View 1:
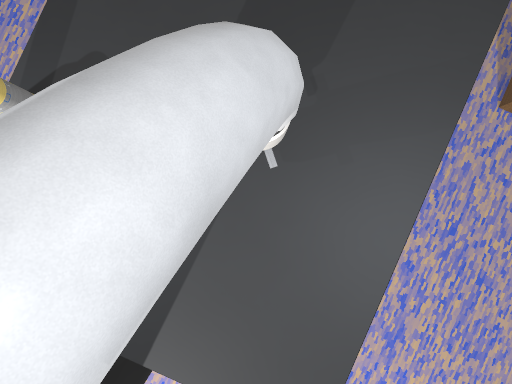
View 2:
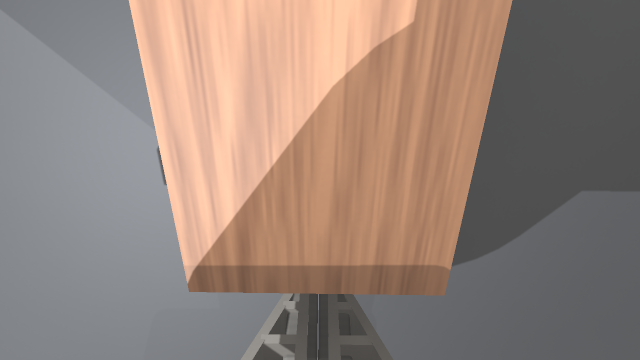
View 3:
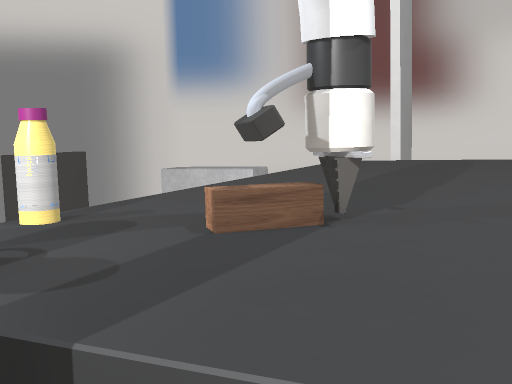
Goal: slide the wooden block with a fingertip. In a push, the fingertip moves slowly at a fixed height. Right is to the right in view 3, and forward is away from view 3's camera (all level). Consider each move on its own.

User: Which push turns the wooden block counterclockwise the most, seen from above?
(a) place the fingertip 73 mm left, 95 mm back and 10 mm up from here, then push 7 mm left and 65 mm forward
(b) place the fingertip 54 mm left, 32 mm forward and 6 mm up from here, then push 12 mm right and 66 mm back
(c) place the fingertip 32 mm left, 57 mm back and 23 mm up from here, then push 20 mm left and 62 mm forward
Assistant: (c)

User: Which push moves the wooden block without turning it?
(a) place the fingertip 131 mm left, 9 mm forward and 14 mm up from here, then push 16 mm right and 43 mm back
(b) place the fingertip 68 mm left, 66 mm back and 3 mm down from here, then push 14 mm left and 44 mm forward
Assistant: (b)

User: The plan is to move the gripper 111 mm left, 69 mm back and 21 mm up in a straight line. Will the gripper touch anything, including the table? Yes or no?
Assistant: Yes

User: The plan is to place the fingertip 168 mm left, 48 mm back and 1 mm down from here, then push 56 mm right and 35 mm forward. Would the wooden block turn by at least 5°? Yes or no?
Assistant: Yes

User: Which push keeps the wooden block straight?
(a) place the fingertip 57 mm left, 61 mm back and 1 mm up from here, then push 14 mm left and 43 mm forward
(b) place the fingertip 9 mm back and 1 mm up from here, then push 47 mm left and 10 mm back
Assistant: (b)

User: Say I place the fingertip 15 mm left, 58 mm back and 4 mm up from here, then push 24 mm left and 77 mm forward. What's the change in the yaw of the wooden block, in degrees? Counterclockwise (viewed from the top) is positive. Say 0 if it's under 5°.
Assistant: 45

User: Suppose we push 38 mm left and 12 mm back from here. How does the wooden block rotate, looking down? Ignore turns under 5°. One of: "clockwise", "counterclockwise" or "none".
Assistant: none

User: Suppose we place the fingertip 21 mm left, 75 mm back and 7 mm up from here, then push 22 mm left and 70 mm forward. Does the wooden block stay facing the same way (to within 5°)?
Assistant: No.
